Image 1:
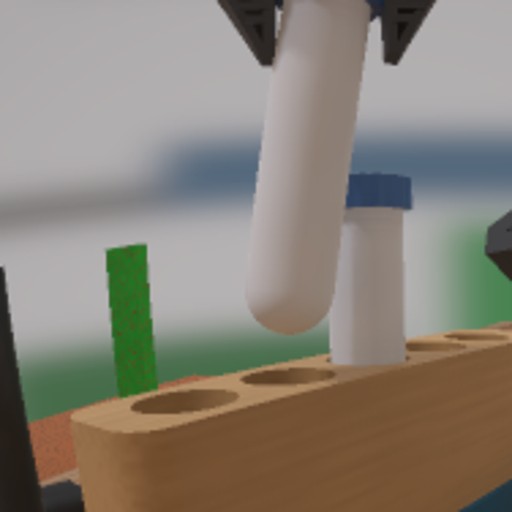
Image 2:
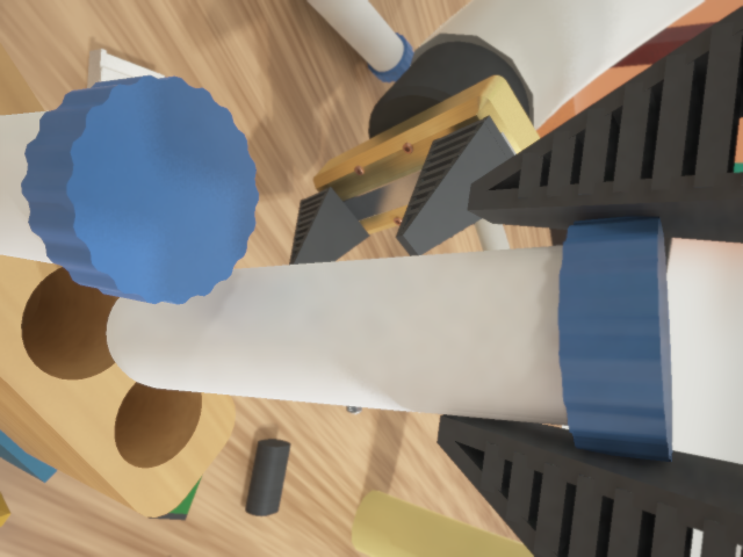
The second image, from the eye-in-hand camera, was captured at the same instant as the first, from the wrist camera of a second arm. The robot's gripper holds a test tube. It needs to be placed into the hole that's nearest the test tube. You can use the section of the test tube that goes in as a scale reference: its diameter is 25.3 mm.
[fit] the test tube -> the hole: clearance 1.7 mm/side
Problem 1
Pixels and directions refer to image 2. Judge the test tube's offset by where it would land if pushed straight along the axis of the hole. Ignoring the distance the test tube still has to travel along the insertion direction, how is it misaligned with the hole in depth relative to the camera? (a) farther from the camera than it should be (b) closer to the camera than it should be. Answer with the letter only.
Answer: a
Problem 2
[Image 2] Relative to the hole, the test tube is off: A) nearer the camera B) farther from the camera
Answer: B
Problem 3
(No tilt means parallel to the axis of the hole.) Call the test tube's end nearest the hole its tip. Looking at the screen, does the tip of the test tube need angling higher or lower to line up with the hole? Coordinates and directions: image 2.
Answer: Higher
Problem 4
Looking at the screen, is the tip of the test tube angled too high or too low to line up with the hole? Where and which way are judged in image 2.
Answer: Too low
